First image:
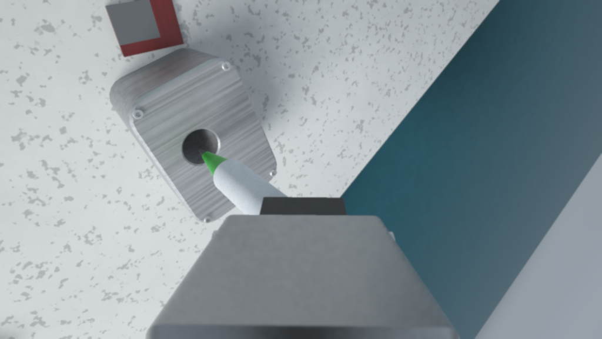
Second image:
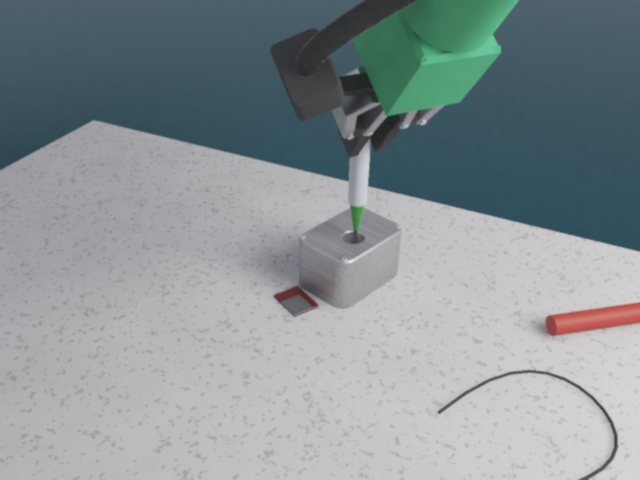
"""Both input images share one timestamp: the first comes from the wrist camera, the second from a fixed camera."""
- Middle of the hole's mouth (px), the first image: (201, 147)
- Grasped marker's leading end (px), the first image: (200, 150)
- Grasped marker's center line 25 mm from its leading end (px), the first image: (221, 168)
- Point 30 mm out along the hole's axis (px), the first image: (227, 168)
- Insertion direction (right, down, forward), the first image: [-0.59, -0.36, 0.73]
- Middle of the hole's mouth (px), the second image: (353, 237)
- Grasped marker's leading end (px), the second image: (355, 237)
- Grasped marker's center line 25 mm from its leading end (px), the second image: (356, 210)
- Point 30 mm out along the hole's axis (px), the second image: (354, 205)
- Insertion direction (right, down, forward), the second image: [-0.02, 0.84, 0.54]
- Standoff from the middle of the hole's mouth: 0.2 mm
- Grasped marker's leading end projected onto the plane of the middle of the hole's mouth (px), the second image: (355, 237)
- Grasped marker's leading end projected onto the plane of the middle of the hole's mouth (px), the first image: (200, 150)

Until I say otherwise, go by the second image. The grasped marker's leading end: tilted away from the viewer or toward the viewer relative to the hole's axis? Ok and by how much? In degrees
0°

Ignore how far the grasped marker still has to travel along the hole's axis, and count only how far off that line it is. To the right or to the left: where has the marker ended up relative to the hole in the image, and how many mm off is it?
To the right, 1.7 mm

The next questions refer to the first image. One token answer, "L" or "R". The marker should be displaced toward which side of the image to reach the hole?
R

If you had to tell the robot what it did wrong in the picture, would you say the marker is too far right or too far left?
I'd say it's too far left.
